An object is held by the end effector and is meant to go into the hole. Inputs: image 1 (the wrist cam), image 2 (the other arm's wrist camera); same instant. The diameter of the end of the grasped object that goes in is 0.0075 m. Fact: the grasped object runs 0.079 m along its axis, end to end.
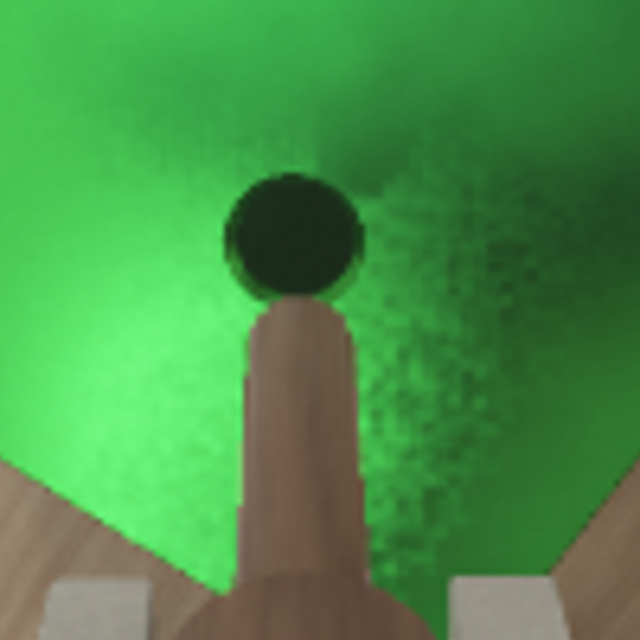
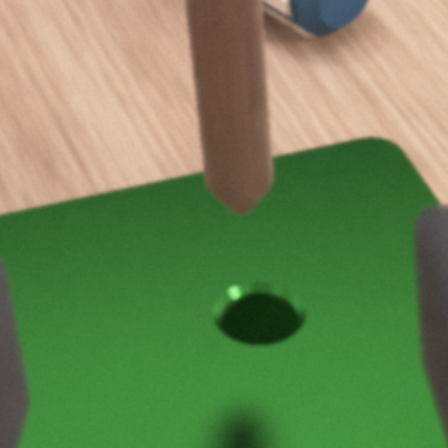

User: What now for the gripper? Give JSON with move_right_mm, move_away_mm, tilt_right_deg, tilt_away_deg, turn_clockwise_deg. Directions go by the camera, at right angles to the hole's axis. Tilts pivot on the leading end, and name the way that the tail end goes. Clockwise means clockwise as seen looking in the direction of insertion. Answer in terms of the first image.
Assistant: {"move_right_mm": -2.0, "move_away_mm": -0.6, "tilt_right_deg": -5, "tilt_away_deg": 1, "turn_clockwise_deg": 0}

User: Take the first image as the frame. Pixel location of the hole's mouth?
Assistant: (294, 243)

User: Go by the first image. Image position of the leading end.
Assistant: (299, 326)

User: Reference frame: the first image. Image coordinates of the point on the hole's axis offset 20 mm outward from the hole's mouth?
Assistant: (270, 327)

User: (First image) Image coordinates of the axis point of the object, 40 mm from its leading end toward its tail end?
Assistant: (302, 560)

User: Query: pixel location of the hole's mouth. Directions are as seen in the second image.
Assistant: (259, 313)

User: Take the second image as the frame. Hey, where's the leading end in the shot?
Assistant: (241, 208)

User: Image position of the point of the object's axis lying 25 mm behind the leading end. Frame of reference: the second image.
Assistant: (225, 19)

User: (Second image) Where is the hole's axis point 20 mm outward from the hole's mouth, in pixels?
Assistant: (259, 179)

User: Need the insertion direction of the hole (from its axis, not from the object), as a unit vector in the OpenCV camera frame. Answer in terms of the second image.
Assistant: [-0.04, 0.69, 0.72]

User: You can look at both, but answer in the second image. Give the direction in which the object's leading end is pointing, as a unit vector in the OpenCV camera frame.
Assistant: [0.01, 0.64, 0.77]

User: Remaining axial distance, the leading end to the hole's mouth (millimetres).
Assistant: 17 mm

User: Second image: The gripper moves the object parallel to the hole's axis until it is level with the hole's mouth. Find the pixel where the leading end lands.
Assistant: (243, 317)

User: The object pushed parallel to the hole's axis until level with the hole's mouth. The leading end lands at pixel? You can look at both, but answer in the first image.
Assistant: (317, 257)

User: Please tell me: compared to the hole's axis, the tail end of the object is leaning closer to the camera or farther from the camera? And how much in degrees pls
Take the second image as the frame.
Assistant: Closer, 4 degrees

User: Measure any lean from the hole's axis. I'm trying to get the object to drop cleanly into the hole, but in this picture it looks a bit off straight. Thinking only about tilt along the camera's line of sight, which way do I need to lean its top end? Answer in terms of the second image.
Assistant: Away from the camera
